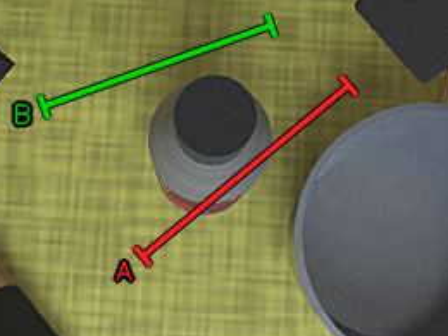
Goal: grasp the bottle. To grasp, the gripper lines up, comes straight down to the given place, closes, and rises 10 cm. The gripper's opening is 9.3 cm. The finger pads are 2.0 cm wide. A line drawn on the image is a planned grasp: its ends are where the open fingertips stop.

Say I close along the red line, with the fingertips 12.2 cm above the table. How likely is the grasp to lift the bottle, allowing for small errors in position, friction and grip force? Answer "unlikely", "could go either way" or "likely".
unlikely
